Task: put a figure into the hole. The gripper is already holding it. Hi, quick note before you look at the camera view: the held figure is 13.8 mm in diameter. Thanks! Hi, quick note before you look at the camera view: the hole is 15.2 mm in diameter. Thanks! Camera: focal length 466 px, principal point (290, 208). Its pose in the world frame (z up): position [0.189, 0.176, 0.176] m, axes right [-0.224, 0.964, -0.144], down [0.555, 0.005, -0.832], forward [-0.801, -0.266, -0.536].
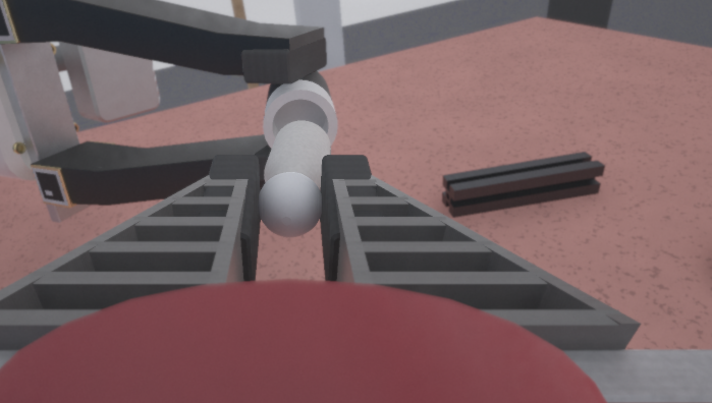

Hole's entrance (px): (300, 127)
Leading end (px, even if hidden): (302, 147)
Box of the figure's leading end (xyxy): [276, 122, 328, 171]
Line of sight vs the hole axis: 19 degrees
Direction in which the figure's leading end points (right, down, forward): [0.10, -0.48, 0.87]
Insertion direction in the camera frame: [0.00, -0.48, 0.88]
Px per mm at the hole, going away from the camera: 3.5
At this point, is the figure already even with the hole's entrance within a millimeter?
No
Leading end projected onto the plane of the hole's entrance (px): (301, 127)
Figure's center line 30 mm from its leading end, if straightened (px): (306, 205)
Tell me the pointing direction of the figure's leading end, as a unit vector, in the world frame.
[-0.99, -0.14, -0.08]
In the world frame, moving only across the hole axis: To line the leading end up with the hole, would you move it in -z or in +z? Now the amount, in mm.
0 mm
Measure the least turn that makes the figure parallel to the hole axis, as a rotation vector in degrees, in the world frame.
[-1, 0, 6]
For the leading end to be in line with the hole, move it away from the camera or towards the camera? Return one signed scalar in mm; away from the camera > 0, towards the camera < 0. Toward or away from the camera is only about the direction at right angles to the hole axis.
0
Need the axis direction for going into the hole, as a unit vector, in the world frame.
[-0.97, -0.24, -0.07]
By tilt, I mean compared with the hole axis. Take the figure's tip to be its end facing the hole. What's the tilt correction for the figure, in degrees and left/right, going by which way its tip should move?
6° left
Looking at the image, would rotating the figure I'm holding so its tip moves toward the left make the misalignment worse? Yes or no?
No
